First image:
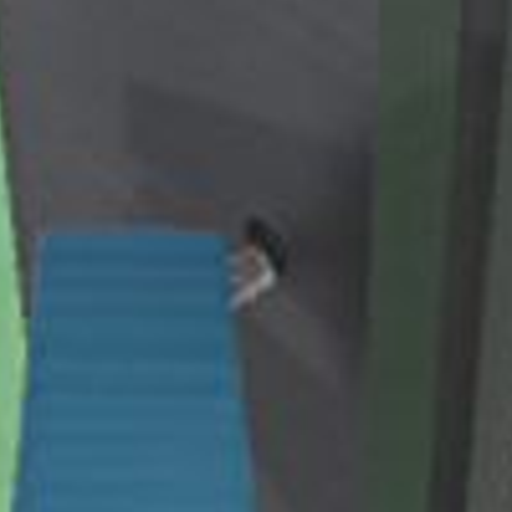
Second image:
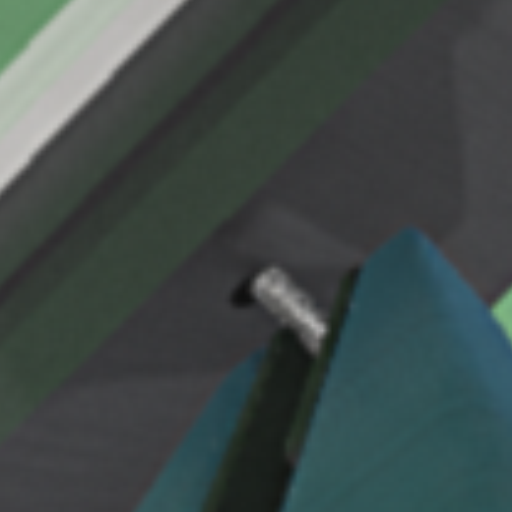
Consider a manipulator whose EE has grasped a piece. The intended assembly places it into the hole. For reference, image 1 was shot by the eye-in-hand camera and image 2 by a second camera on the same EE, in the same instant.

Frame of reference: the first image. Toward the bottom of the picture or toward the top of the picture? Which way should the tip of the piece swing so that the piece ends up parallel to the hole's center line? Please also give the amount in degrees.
Can't tell exactly from this view: probably between 3 degrees up and 28 degrees down. I'd look again from closer, or from another side.
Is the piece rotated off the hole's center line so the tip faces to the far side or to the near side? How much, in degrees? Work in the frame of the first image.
Unclear from this view: probably between 23 degrees to the near side and 8 degrees to the far side. A closer look or another angle would help.
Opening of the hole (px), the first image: (265, 247)
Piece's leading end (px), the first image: (260, 264)
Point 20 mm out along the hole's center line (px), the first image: (22, 380)
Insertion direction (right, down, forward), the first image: [0.82, -0.40, 0.41]
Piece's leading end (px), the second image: (267, 281)
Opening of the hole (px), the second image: (253, 289)
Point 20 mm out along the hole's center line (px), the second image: (381, 480)
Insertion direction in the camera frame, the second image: [-0.55, -0.73, 0.41]
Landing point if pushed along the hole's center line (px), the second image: (265, 278)
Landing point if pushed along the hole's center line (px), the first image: (264, 262)
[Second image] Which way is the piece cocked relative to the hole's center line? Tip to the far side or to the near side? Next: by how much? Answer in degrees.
2 degrees to the far side
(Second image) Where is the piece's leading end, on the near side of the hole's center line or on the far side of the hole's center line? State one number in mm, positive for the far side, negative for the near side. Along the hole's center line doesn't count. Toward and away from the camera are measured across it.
0
